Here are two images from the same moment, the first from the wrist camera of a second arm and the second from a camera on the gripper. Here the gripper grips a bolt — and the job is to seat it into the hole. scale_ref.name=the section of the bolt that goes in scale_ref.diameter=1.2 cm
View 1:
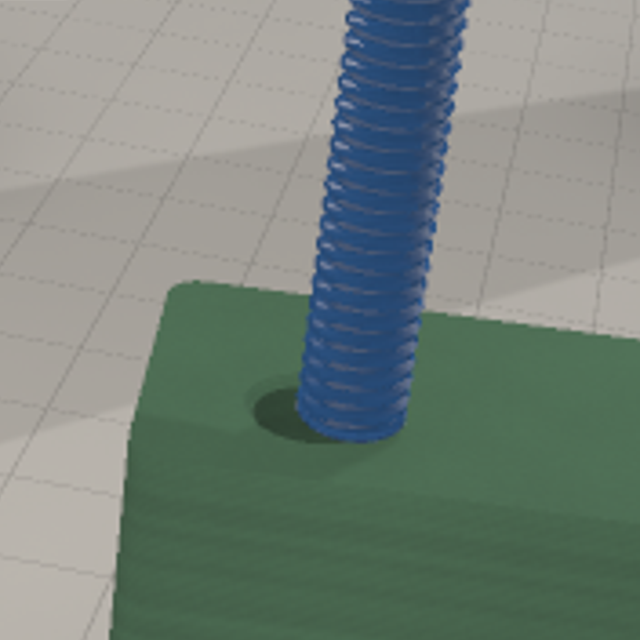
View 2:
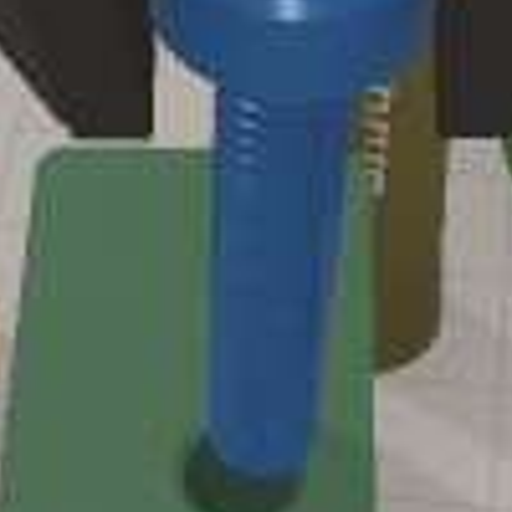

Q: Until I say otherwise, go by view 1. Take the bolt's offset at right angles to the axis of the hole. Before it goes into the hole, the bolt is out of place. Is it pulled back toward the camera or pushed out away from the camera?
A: Pulled back
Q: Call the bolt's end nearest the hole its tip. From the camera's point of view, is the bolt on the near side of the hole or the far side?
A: The near side.
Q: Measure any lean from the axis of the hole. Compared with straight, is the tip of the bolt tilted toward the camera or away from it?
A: The tip is tilted 2° away from the camera.
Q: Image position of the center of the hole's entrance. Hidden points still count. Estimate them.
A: [312, 407]
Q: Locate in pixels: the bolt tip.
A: [350, 414]
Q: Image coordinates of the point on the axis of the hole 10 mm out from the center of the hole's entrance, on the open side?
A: [323, 325]
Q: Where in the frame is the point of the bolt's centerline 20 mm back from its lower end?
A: [374, 247]
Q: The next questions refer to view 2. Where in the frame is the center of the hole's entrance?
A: [241, 469]
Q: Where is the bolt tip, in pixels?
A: [261, 431]
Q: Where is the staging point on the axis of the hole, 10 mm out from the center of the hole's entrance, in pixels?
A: [241, 421]
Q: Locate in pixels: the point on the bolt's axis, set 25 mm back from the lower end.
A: [270, 300]
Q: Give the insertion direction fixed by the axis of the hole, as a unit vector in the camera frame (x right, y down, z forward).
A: [-0.02, 0.59, 0.81]
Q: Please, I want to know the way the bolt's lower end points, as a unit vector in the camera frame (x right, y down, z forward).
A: [-0.05, 0.59, 0.81]
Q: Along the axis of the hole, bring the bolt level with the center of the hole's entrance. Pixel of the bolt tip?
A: [261, 436]
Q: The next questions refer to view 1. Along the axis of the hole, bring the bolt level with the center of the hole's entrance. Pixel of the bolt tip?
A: [349, 422]
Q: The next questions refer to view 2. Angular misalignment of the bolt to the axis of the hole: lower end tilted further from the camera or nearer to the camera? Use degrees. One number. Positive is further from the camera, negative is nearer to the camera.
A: 0
